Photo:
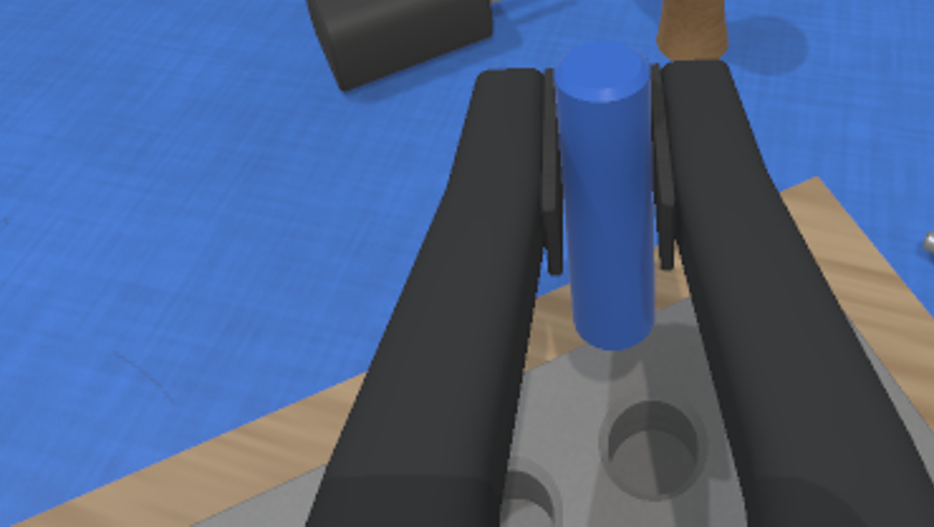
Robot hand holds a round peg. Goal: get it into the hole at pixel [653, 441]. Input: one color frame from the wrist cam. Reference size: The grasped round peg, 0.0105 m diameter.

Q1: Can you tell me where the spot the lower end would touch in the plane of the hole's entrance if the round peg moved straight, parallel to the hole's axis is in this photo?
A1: (617, 378)

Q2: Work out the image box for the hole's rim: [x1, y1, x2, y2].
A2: [607, 396, 698, 491]

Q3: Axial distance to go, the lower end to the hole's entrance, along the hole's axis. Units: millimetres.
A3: 14 mm

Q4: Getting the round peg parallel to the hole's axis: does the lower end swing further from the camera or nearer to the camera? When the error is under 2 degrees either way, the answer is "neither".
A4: further

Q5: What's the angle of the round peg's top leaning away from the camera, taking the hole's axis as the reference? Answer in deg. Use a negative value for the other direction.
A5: 8

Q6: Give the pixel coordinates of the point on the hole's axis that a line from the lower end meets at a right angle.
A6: (652, 383)

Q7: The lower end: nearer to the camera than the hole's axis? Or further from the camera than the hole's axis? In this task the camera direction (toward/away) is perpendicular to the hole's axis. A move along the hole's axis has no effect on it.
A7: further

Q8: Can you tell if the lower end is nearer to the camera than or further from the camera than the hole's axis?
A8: further

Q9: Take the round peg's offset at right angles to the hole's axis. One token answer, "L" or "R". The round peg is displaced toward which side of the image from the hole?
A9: L

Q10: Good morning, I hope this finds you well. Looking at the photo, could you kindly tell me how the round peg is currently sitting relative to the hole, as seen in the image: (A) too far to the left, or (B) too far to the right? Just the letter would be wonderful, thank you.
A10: A

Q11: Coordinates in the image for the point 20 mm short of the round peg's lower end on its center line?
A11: (608, 202)

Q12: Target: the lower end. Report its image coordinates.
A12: (614, 319)

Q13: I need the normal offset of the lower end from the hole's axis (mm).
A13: 9
